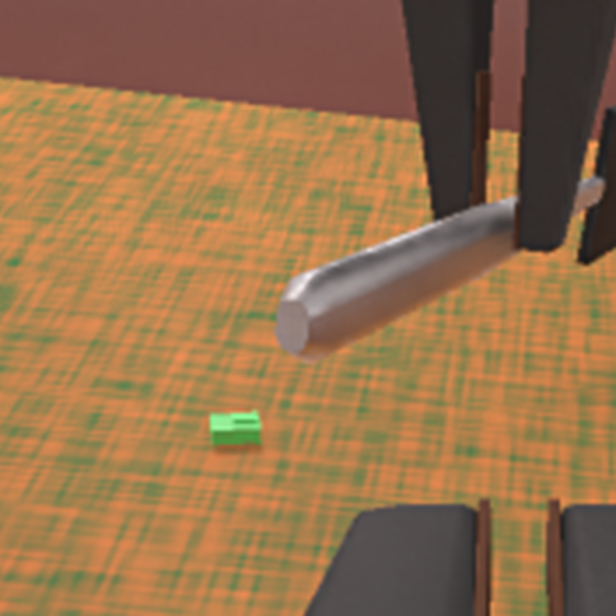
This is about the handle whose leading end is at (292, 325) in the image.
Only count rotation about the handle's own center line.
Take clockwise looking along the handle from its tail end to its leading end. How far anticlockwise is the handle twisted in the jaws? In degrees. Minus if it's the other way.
7.9
